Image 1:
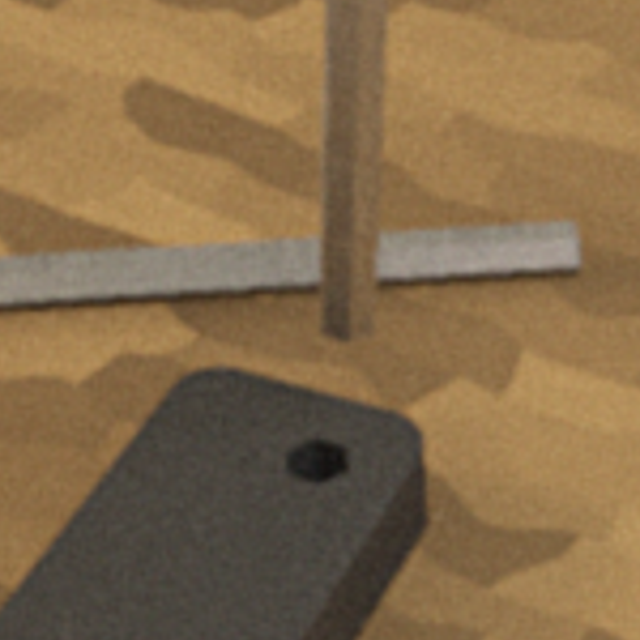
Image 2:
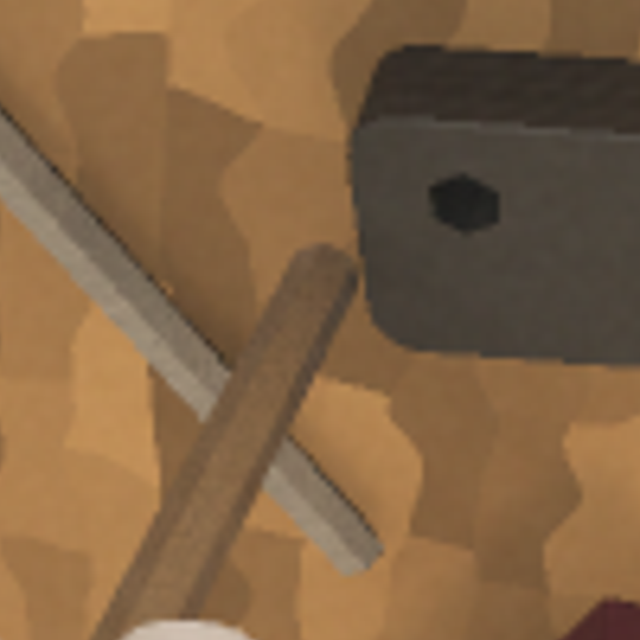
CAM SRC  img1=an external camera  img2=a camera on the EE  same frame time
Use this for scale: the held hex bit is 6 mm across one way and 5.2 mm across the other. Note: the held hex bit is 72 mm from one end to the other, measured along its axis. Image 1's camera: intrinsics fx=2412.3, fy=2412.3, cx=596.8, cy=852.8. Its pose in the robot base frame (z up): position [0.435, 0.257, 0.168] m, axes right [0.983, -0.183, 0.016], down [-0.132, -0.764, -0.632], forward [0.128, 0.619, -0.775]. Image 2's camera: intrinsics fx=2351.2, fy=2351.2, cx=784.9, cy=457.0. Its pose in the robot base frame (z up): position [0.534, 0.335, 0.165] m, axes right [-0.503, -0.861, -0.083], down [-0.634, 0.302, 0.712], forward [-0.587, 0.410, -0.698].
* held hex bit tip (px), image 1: (346, 328)
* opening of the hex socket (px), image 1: (317, 461)
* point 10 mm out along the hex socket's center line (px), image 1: (309, 379)
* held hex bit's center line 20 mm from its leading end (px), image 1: (352, 144)
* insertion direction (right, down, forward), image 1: [-0.02, 0.63, 0.77]
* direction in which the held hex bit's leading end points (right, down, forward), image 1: [-0.10, 0.67, 0.74]
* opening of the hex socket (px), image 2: (464, 204)
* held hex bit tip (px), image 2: (328, 267)
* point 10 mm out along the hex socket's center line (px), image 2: (443, 281)
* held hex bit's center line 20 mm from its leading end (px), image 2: (250, 421)
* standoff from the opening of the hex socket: 8.2 mm
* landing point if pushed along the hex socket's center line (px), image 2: (348, 205)
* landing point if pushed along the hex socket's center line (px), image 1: (352, 394)

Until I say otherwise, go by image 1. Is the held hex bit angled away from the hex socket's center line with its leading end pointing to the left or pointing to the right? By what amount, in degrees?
left, 5°

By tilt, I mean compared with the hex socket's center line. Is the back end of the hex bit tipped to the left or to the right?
right

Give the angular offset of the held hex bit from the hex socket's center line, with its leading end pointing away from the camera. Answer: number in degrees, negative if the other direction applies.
-3

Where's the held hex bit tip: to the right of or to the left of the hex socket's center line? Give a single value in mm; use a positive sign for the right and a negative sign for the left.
3.9

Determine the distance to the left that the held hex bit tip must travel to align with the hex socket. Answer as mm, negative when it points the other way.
3.9

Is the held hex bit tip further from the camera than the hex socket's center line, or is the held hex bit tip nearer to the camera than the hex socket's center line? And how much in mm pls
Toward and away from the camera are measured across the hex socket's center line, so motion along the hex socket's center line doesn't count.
further, 9.5 mm

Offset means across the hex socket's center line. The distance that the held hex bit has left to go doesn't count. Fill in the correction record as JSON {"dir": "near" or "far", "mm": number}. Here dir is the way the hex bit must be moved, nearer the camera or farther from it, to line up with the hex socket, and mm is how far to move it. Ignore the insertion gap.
{"dir": "near", "mm": 9.5}

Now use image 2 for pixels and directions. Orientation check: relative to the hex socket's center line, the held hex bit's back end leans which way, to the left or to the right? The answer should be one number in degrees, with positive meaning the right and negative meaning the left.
-6

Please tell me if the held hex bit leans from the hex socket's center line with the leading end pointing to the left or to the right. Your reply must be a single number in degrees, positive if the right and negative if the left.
6
